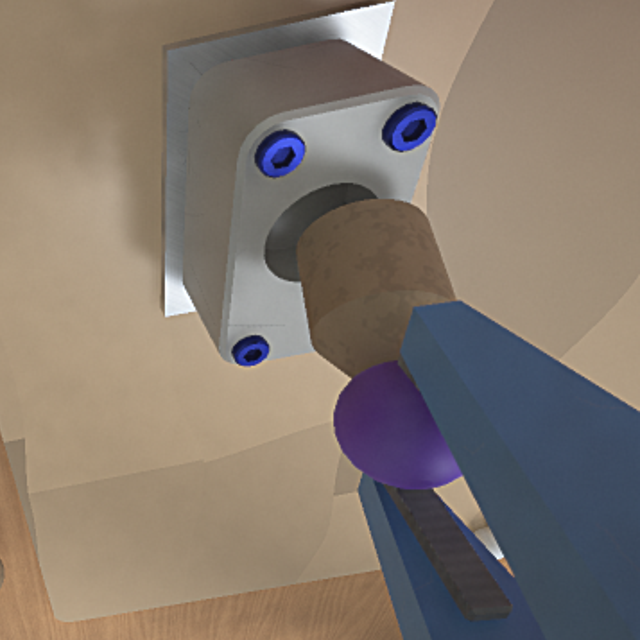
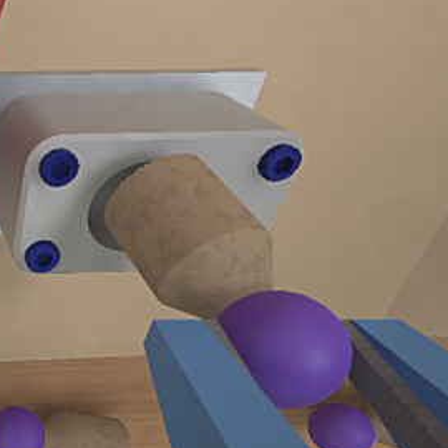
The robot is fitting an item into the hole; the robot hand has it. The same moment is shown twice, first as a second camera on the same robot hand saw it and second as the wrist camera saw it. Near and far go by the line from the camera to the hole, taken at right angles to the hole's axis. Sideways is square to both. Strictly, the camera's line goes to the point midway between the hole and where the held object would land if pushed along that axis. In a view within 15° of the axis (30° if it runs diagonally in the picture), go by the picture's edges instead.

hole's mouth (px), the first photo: (321, 235)
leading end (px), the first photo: (359, 240)
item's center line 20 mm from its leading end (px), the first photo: (385, 341)
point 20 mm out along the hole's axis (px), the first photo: (390, 310)
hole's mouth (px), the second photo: (137, 208)
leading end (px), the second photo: (152, 194)
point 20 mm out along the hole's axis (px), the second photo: (190, 268)
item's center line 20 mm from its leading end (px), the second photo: (219, 278)
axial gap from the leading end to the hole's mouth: 0.31 cm
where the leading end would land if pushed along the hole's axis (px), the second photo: (144, 186)
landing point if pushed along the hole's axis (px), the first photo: (349, 230)
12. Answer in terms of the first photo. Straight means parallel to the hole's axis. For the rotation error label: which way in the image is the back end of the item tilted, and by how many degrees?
Left, 19°
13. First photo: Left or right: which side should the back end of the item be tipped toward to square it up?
Right
